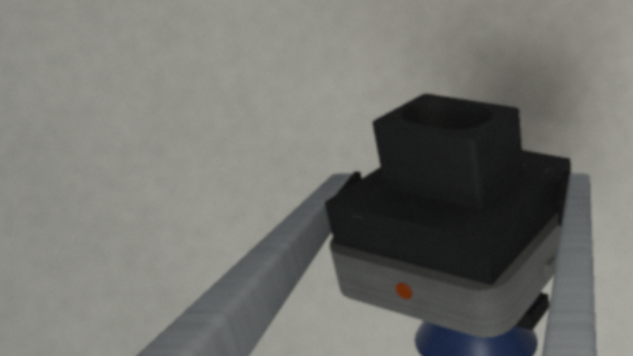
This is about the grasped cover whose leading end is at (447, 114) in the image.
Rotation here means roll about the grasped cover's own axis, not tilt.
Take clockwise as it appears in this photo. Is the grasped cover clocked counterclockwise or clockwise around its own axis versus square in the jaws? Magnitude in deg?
Clockwise, 21.3 degrees

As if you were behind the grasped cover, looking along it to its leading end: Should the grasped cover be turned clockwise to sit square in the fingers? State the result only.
Yes

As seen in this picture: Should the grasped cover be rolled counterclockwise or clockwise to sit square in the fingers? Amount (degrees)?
Counterclockwise, 21.3 degrees

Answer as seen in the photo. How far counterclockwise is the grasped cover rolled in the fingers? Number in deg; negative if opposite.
-21.3
